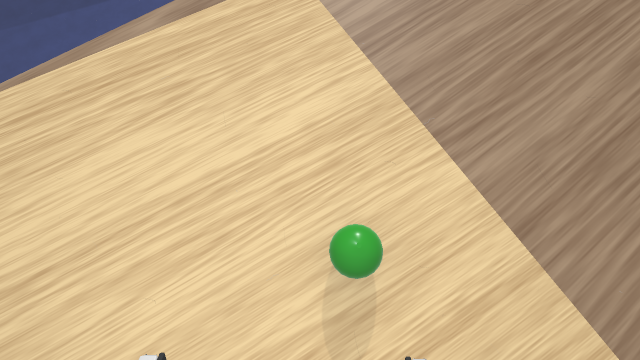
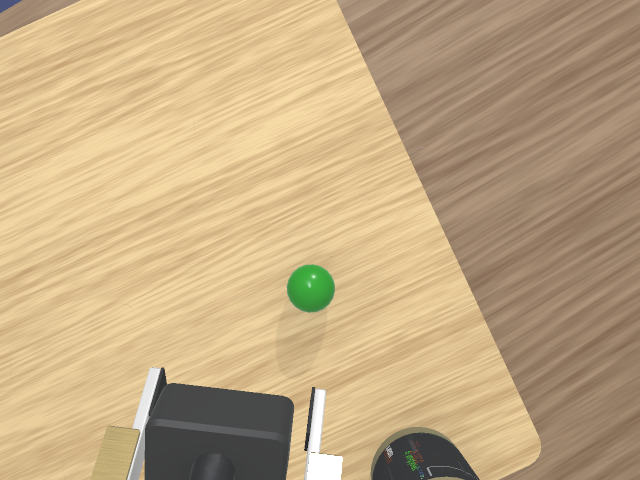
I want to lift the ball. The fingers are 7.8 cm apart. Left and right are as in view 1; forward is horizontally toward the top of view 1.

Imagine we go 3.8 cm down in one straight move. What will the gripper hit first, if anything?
Nothing
